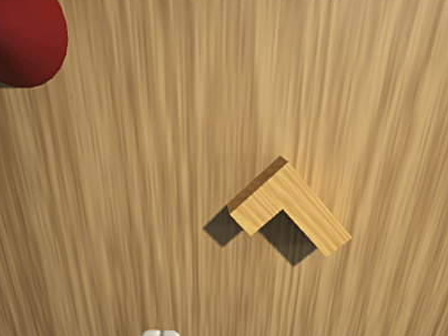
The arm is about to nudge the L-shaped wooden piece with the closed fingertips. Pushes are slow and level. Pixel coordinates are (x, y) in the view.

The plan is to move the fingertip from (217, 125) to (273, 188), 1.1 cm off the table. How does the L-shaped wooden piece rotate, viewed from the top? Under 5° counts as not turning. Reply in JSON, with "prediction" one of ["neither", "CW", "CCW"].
{"prediction": "neither"}
